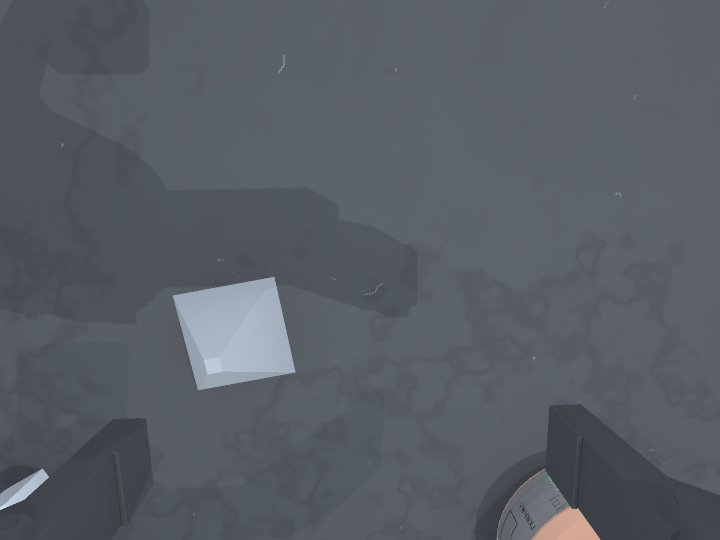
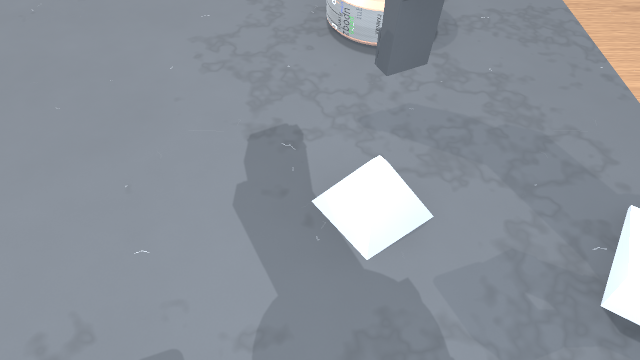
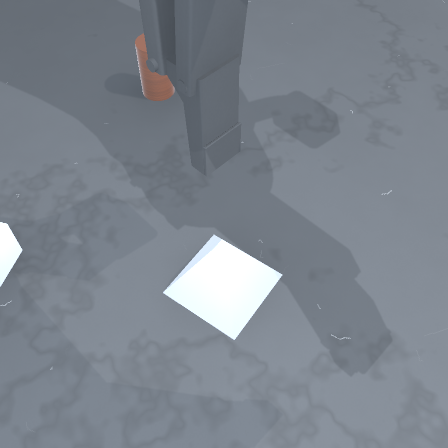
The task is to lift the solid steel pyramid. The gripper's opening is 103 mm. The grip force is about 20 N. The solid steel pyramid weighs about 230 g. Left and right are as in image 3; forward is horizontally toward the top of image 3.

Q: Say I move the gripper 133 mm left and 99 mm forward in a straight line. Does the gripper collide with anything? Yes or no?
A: No
